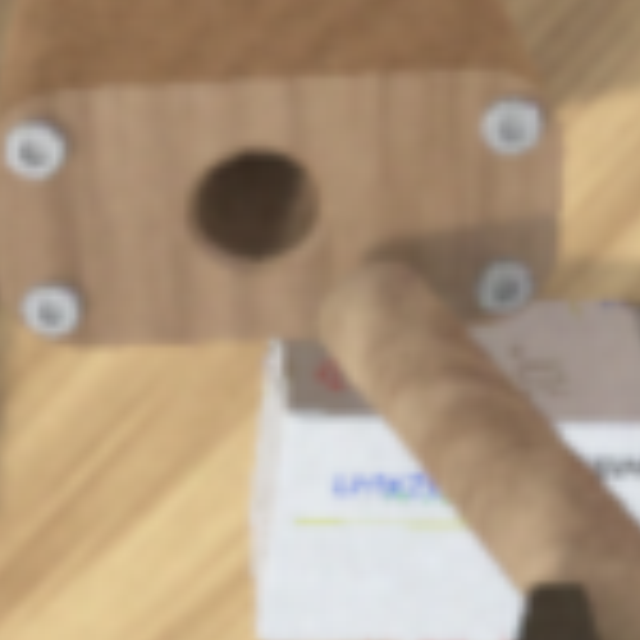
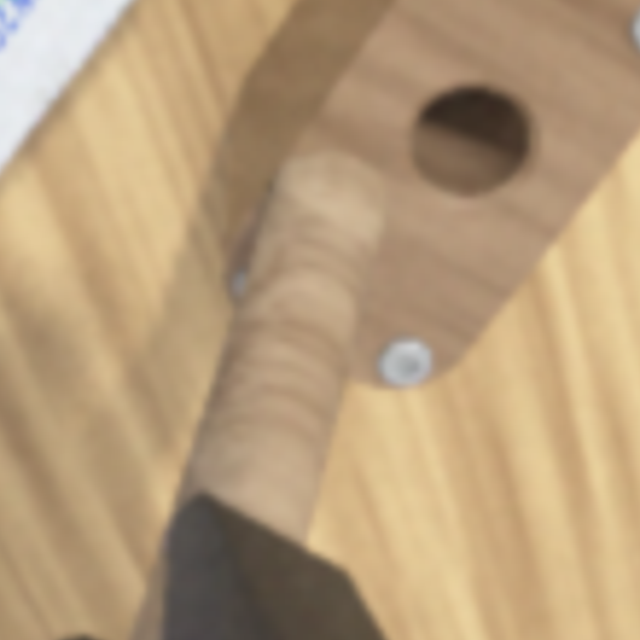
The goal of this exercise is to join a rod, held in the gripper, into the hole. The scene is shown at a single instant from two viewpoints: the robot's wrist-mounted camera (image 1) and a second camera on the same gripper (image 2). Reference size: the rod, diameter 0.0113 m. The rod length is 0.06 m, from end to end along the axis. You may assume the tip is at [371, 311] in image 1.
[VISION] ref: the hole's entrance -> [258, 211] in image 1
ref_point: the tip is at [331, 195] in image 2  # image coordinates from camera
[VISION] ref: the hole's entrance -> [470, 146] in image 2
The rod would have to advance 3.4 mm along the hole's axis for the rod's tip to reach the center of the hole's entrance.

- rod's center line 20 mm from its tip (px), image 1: [469, 427]
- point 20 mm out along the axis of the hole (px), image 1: [269, 324]
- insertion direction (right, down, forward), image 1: [0.00, -0.44, 0.90]
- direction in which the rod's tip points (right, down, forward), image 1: [-0.34, -0.43, 0.84]
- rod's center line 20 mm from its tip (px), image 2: [289, 345]
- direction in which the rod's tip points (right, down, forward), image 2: [0.22, -0.66, 0.72]
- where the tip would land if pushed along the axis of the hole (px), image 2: [330, 180]
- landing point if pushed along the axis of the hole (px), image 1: [367, 293]

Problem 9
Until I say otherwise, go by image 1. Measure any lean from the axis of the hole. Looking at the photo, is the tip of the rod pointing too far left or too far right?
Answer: It's pointing too far left.

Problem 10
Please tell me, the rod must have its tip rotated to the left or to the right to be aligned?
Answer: To the right.

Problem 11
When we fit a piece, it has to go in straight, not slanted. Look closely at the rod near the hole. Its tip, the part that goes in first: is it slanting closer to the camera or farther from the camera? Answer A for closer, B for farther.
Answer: A

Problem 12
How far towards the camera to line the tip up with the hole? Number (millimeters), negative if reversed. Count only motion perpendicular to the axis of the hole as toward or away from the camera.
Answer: 11.0

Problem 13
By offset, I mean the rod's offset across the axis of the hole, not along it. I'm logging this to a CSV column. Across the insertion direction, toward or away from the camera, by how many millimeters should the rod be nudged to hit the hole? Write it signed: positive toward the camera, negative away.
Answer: 11.0
